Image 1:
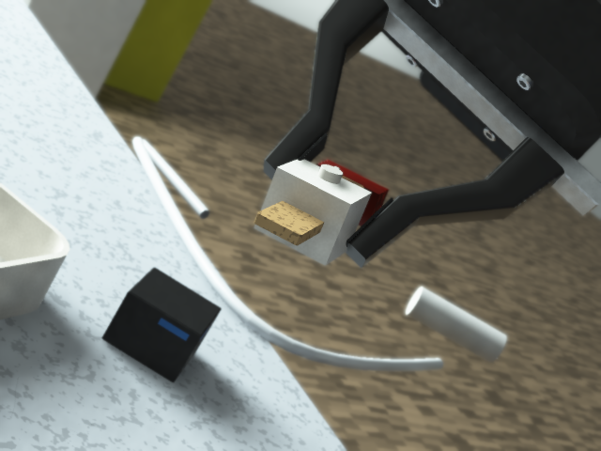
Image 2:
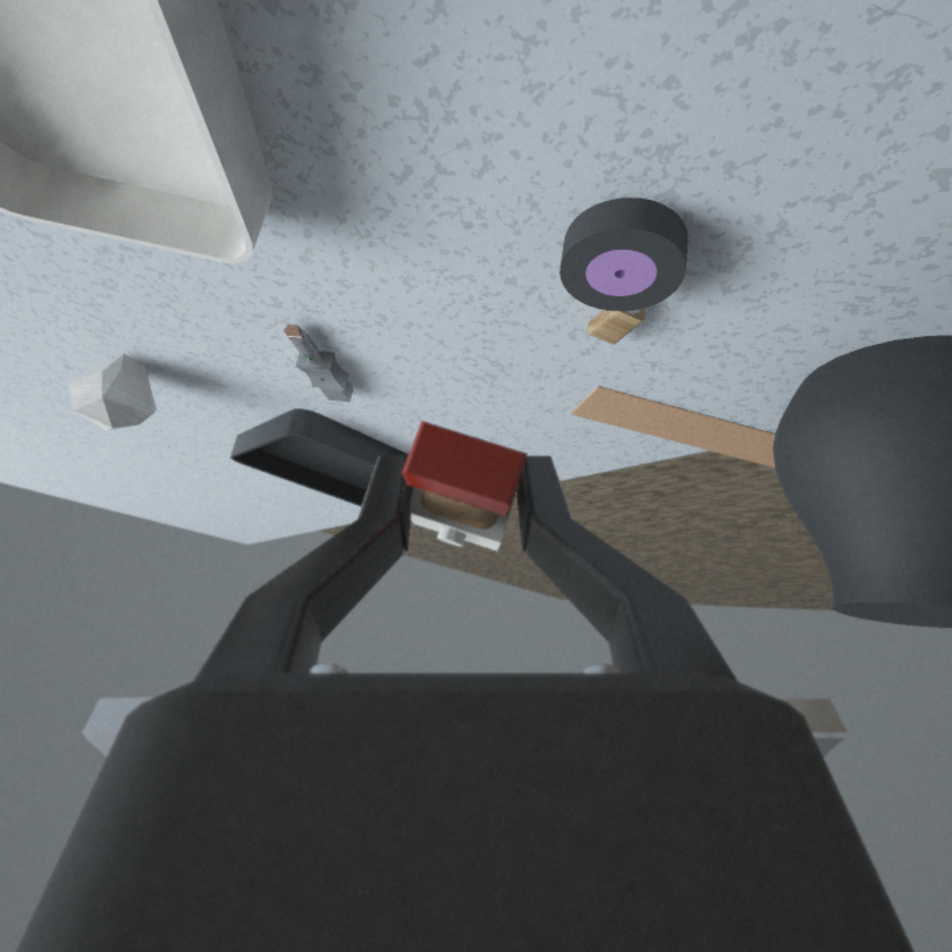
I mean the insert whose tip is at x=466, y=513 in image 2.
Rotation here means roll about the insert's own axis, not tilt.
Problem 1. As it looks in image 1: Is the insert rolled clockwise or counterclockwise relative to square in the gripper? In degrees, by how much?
Counterclockwise, 18.2°
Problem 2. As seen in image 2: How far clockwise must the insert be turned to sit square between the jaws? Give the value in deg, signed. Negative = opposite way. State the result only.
-18.2
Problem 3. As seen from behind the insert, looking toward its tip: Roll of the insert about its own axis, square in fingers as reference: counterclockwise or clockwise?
Clockwise
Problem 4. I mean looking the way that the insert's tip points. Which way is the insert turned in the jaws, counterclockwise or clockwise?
Clockwise
